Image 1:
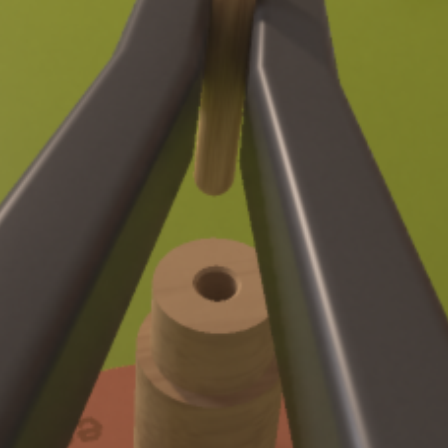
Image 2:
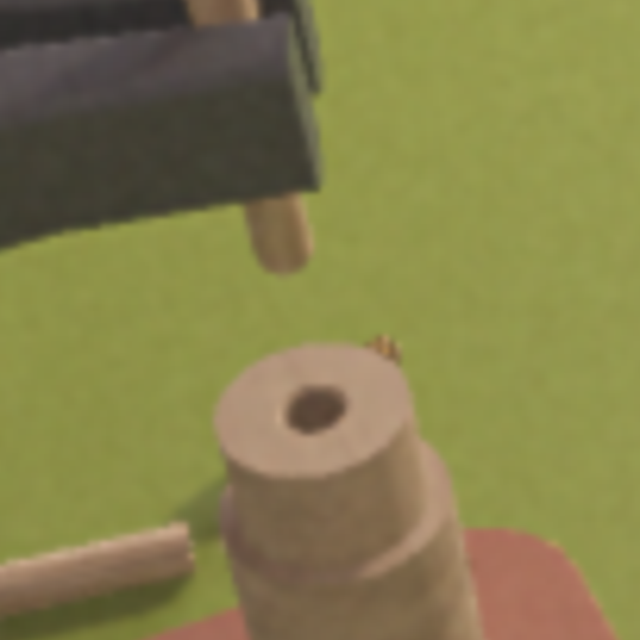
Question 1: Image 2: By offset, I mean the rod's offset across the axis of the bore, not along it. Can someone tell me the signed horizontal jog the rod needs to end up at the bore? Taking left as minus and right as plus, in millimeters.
-0.8 mm
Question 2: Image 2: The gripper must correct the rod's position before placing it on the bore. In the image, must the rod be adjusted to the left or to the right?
To the left
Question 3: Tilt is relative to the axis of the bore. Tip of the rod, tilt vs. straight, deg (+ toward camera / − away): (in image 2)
-2°
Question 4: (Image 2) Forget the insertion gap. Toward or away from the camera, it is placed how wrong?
Too far away from the camera
